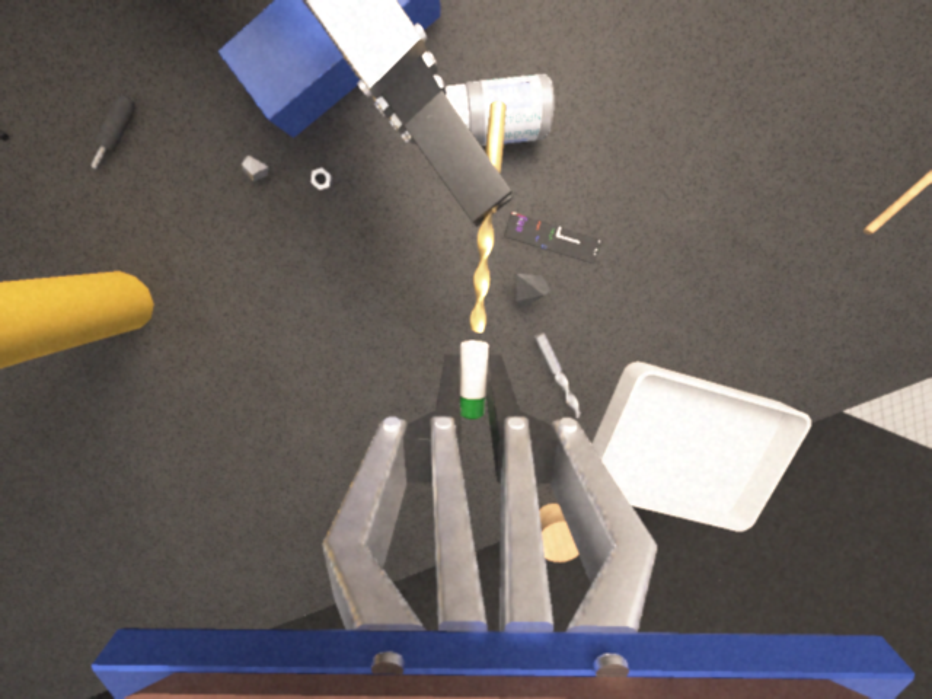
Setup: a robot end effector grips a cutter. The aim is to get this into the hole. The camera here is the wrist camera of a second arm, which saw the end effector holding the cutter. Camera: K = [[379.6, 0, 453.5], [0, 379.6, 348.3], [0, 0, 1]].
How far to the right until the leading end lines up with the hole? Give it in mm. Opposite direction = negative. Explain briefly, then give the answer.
Leading end at (476, 330), hole at (474, 343)
Gap along the axis ≈ 5.3 mm
Pushed straight in, it lands at (476, 343)
Its miss has a component of 1.5 px to the right
Scale that way ≈ 2.49 px/mm
Offset = 1.5 / 2.49 = 0.6 mm
Answer: -0.6

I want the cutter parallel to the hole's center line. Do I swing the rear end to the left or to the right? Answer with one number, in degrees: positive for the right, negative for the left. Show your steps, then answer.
Leading end at (476, 330)
50 mm back along its center line: (489, 198)
If it were straight, that would be at (483, 197)
The difference has a component of 6.1 px to the right
At about 2.7 px/mm, that's 6.1 / 2.7 = 2.3 mm
Its rear end leans asin(2.3 / 50) = 3° that way, so its leading end points to the left
Answer: -3
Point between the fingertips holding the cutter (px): (492, 210)
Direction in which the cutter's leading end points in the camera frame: [-0.08, 0.97, 0.22]
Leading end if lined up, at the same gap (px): (475, 330)
